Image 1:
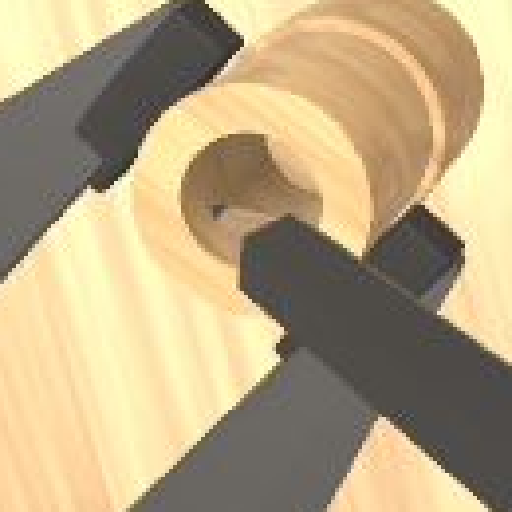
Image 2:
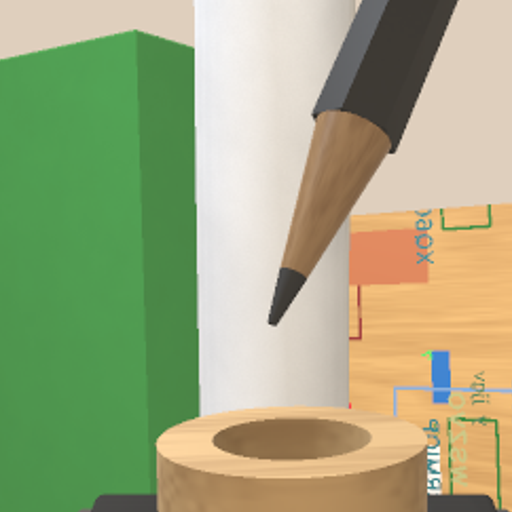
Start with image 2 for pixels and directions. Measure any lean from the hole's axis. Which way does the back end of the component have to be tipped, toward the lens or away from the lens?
Toward the lens

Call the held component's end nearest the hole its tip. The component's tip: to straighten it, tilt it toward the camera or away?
Away, by 25°.

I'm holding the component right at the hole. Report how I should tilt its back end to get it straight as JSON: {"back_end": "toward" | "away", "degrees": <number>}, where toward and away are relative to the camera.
{"back_end": "toward", "degrees": 25}

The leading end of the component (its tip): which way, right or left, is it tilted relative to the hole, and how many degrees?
Left, 23°

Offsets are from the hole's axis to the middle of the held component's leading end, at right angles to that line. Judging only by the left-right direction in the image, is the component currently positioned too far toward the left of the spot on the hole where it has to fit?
Yes

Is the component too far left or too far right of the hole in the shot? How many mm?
Left, 1.8 mm

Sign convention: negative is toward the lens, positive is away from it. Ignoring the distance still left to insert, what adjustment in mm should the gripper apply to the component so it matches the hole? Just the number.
-1.4
